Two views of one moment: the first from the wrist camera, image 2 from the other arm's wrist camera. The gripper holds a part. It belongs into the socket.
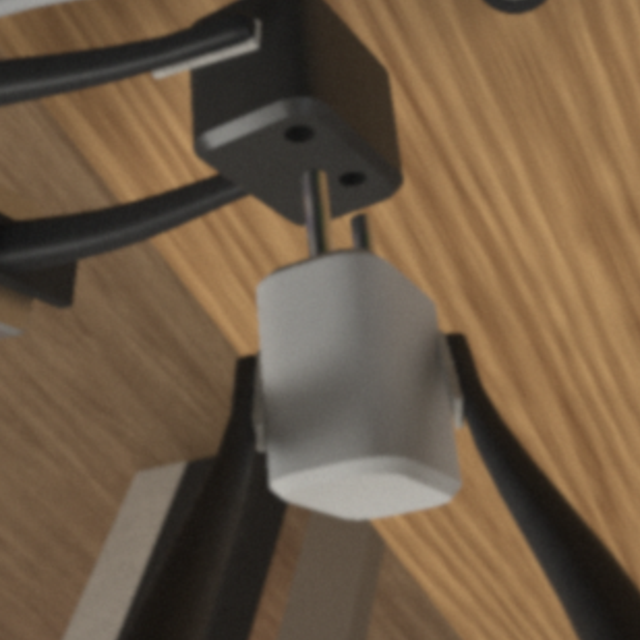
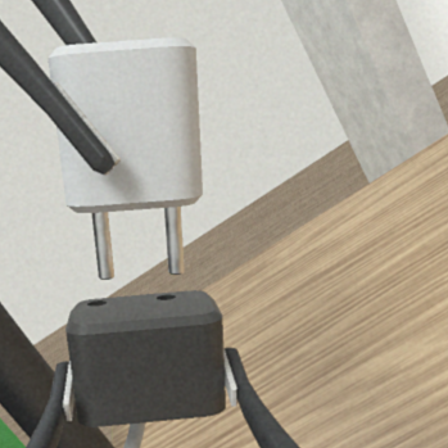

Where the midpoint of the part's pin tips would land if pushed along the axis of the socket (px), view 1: (334,165)
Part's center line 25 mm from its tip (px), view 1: (352,321)
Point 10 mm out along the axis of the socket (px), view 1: (332,205)

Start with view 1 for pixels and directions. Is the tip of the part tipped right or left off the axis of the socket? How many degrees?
0°
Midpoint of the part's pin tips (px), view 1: (338,196)
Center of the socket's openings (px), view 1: (327,157)
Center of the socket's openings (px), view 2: (131,300)
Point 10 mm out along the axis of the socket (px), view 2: (128,264)
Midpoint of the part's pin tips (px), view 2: (141,276)
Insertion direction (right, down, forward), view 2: [0.07, 0.94, 0.34]

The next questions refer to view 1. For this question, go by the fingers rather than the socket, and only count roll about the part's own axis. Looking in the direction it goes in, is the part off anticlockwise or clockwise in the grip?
anticlockwise

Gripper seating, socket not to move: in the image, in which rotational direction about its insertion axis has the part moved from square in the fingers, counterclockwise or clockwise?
Counterclockwise
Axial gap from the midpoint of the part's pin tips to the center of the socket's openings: 7 mm
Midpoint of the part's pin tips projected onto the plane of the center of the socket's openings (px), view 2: (143,299)

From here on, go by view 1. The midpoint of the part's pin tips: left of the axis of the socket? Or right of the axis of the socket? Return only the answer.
Right

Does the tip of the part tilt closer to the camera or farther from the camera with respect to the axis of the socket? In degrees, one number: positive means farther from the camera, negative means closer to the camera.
0

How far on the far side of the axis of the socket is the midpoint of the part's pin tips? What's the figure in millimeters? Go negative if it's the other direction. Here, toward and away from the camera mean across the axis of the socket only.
3

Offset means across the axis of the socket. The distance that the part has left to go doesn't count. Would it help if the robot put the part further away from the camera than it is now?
No
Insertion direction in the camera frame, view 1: [-0.11, -0.92, 0.38]
